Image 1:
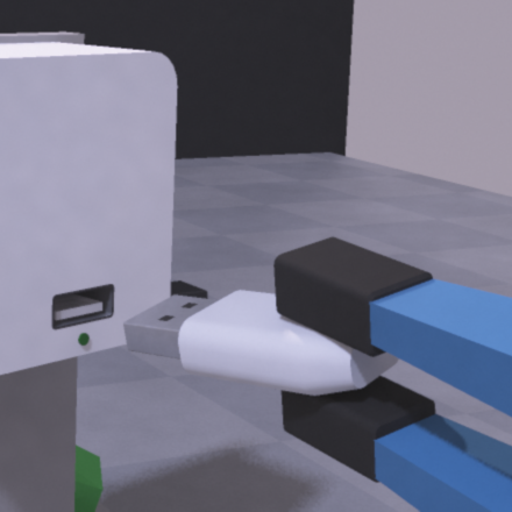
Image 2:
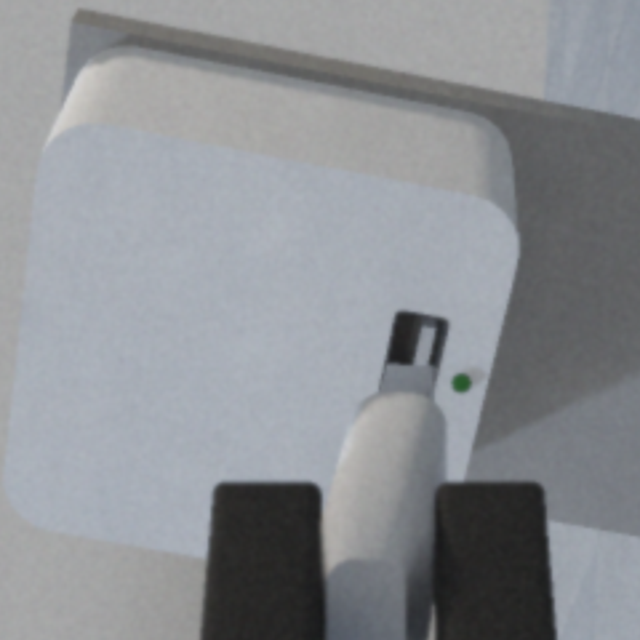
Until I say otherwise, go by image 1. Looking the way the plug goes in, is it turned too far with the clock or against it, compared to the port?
Against it

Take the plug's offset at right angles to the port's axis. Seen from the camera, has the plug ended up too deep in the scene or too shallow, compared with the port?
Too deep

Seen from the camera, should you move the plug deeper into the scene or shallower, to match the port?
Shallower

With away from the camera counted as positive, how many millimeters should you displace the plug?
-1.2 mm

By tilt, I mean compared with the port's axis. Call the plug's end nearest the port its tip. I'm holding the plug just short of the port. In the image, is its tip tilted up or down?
Down

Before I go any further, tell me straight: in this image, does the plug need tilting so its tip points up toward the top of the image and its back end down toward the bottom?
Yes

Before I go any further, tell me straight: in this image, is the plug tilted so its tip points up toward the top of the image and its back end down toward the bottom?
No
